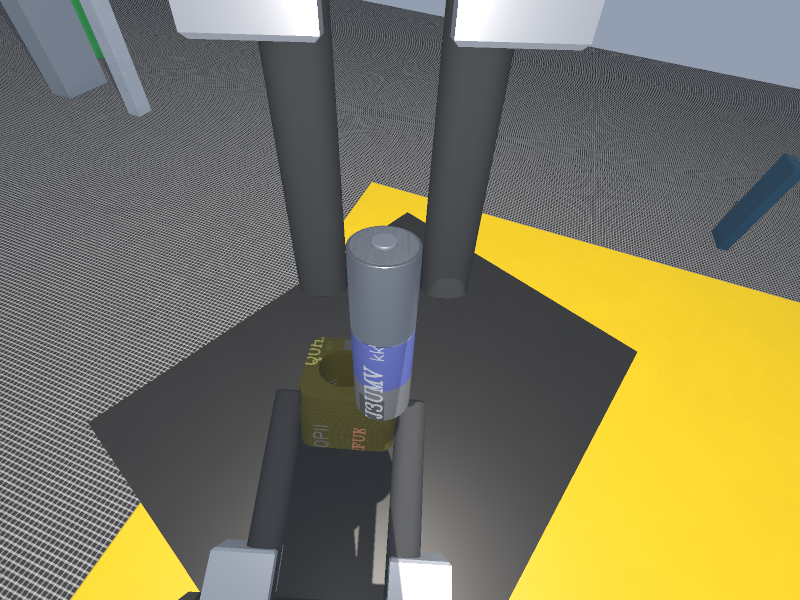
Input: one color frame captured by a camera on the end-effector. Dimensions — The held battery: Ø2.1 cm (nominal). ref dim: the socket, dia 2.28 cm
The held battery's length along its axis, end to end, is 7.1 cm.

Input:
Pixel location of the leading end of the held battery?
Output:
[382, 397]

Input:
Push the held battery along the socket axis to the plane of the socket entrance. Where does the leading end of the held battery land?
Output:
[381, 402]

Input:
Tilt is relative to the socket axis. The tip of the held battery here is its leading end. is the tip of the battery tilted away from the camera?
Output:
yes

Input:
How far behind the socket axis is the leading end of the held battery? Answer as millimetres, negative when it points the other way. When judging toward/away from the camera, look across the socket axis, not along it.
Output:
-18

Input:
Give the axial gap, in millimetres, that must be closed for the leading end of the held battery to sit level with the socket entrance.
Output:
3 mm

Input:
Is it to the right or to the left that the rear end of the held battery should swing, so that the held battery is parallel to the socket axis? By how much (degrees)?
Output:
right, 4°

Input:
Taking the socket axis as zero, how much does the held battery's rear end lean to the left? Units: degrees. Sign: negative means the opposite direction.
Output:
+4

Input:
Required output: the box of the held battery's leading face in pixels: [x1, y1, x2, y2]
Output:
[355, 375, 408, 421]

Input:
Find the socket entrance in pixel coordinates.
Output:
[345, 367]

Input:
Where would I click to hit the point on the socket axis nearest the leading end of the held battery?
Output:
[345, 362]

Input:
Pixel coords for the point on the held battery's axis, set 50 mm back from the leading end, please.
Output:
[383, 300]
